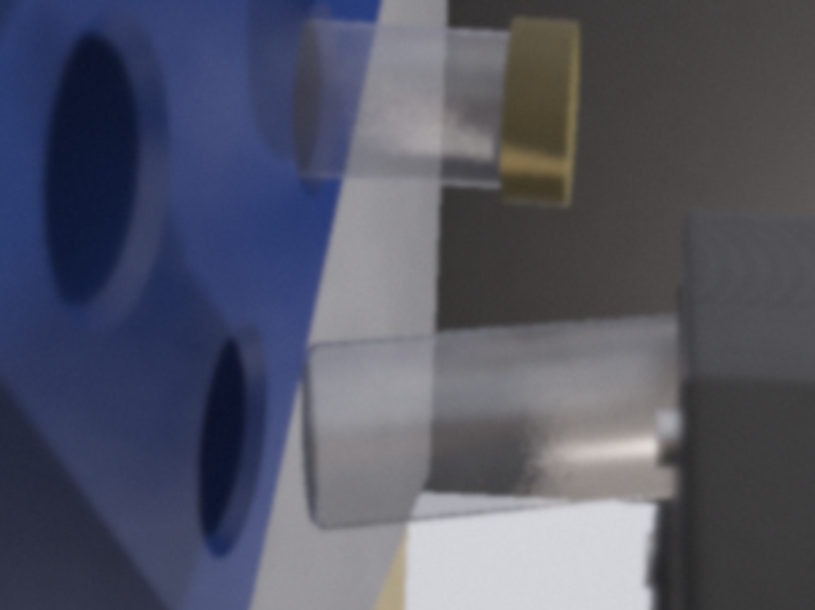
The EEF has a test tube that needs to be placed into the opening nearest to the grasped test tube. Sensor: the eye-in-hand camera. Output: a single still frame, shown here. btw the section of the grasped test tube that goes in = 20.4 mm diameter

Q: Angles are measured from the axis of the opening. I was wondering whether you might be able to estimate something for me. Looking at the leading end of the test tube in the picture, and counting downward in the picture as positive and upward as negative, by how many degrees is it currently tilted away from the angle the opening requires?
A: +8°

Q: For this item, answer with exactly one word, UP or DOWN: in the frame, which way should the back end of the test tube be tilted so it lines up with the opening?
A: DOWN

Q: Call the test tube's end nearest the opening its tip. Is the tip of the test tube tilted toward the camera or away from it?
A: toward
